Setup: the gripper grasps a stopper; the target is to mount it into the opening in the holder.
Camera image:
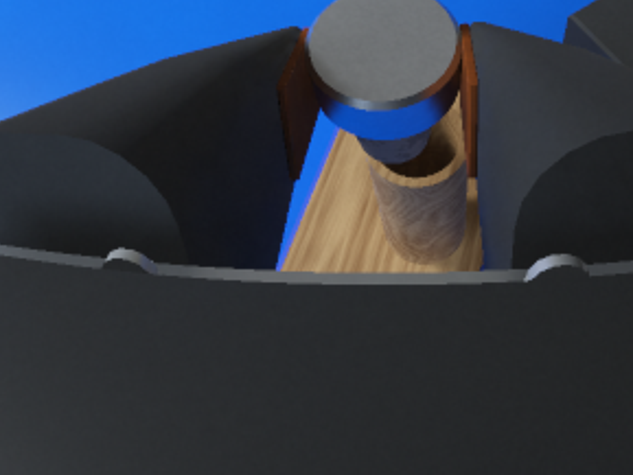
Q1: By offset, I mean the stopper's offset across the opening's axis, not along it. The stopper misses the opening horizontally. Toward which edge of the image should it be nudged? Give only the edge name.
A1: right

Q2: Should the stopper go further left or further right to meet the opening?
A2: right

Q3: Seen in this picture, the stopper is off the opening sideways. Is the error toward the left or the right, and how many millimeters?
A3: Toward the left, 4.6 mm

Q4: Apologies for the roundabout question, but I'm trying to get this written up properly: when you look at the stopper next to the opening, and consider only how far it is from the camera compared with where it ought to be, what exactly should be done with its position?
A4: Move it farther from the camera
